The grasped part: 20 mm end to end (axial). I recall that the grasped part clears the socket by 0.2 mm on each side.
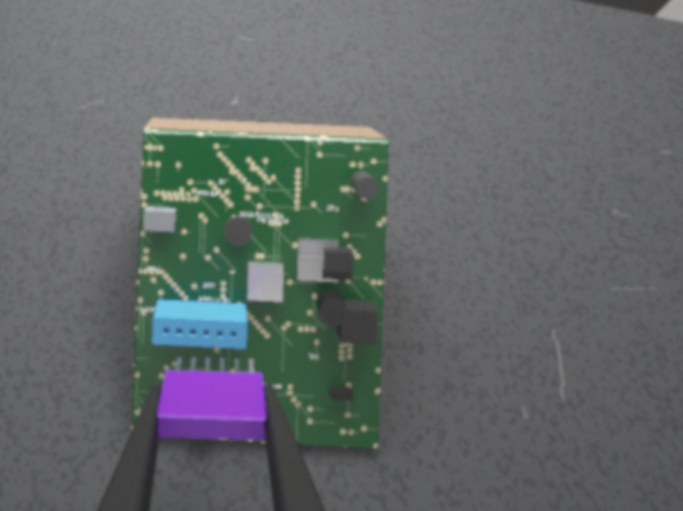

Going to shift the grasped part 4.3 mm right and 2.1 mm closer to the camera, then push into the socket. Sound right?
No. That move goes the wrong way. Turn the grasped part 2 deg clockwise, as seen from its back end. Shift the grasped part 4.3 mm left and 2.1 mm closer to the camera. Then slide it straight in.
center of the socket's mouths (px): (199, 332)
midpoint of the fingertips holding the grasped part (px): (212, 403)
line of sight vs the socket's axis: 32 deg
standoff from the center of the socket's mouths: 6.9 mm
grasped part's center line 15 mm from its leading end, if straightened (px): (213, 409)
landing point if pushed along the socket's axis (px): (215, 342)
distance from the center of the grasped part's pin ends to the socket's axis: 4.8 mm
